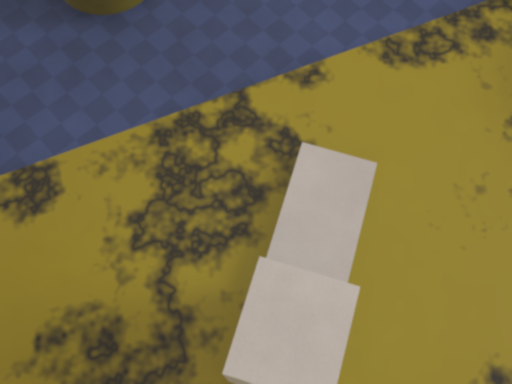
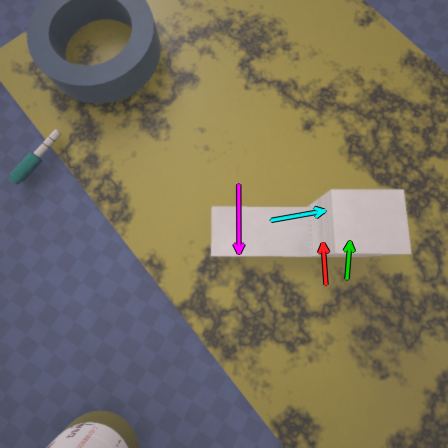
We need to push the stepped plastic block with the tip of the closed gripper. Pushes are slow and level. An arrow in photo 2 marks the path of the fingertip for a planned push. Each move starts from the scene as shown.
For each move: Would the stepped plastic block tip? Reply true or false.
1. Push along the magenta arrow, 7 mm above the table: false
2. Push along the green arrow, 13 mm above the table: false
